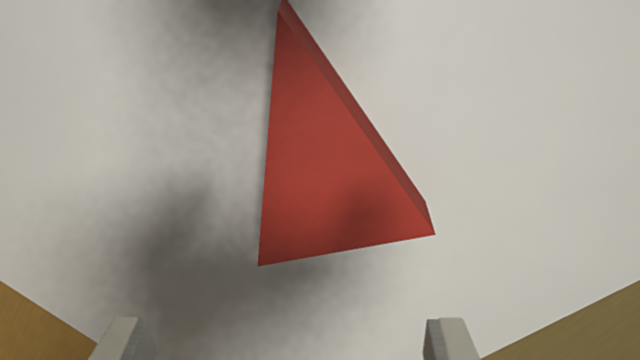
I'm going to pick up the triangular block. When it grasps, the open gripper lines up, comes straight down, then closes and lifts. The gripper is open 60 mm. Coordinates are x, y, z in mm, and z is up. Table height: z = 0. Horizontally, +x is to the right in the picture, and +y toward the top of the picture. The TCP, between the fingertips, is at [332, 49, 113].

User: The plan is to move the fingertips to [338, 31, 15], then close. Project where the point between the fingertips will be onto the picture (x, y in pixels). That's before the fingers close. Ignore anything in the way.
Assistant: [322, 180]

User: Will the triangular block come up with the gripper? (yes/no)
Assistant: no

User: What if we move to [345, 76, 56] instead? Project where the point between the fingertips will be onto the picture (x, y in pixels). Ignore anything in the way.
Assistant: [344, 119]

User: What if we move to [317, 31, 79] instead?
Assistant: [248, 289]

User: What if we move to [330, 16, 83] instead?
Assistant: [293, 335]

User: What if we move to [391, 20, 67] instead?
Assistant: [479, 291]
